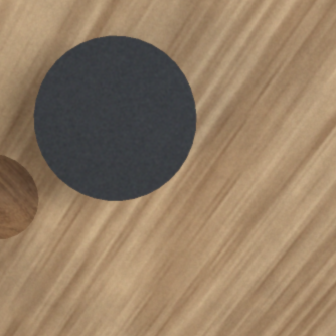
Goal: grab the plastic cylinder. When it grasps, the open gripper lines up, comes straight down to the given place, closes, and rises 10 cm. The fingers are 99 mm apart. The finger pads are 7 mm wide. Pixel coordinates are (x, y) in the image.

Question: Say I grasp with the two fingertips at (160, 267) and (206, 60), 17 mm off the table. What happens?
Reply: A finger catches its edge, and pushes it aside.
